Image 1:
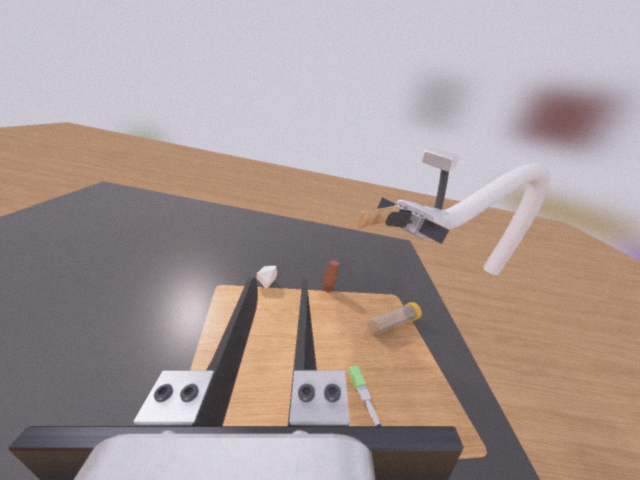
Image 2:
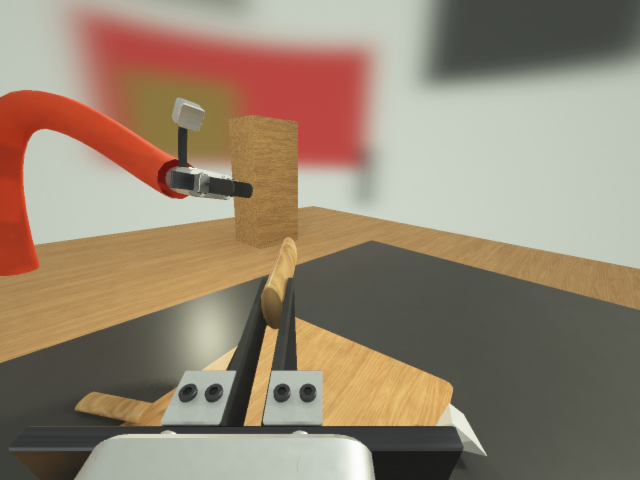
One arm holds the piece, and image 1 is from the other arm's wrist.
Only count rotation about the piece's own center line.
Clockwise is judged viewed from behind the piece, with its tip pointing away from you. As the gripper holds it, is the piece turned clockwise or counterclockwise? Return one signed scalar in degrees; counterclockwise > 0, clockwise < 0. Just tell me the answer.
5

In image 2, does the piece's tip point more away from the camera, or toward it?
Away
